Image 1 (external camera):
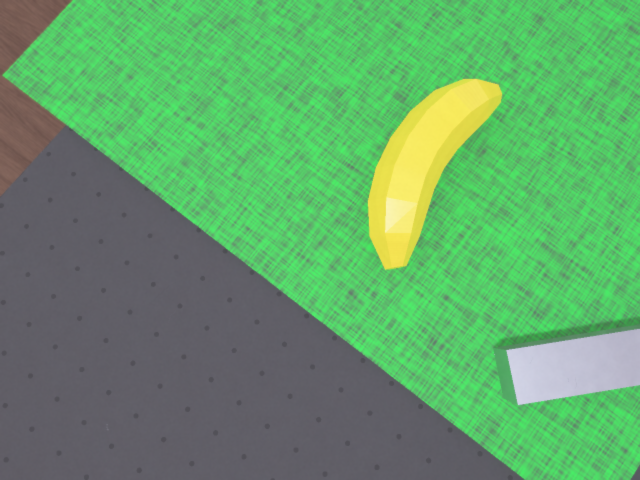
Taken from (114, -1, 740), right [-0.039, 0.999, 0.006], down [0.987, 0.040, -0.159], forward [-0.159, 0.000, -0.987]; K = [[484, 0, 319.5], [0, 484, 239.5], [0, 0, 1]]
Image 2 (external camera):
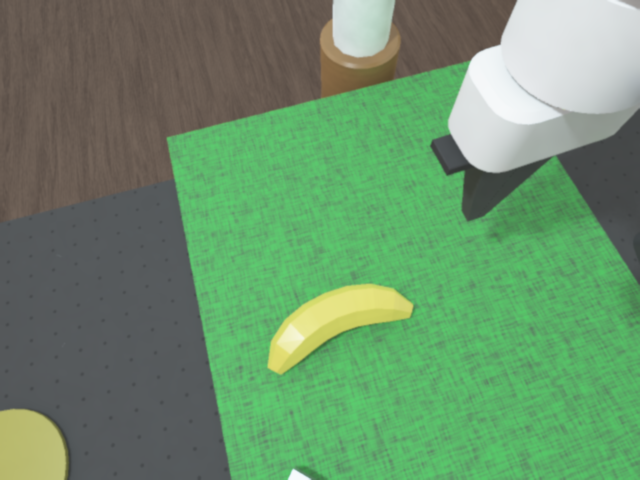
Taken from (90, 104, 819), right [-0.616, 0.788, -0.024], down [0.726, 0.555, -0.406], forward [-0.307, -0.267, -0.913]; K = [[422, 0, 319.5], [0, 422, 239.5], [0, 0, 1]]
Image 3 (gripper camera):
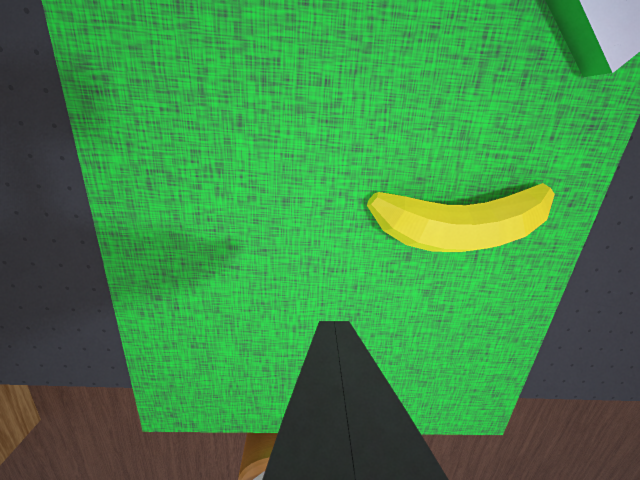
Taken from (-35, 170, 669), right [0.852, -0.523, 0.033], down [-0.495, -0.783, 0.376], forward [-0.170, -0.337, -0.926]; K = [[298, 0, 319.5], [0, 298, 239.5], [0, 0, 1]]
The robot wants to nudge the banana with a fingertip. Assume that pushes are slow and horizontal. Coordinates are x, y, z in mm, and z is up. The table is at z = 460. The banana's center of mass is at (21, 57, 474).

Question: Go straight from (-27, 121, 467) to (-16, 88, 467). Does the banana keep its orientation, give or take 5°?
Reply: No
